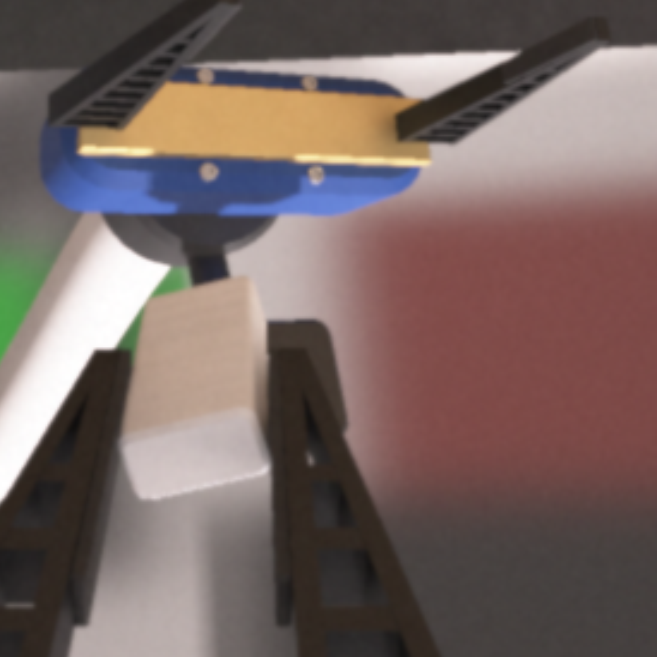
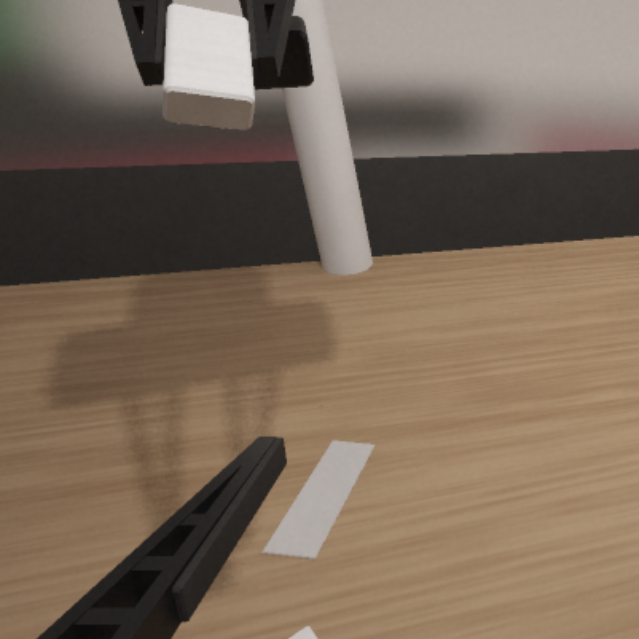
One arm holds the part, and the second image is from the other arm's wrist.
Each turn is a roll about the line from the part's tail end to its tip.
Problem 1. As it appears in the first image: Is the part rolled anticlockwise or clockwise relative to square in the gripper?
anticlockwise

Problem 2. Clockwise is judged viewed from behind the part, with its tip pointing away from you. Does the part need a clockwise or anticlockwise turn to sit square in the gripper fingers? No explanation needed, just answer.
clockwise

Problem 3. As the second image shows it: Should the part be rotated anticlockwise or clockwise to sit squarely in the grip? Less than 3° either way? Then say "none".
anticlockwise
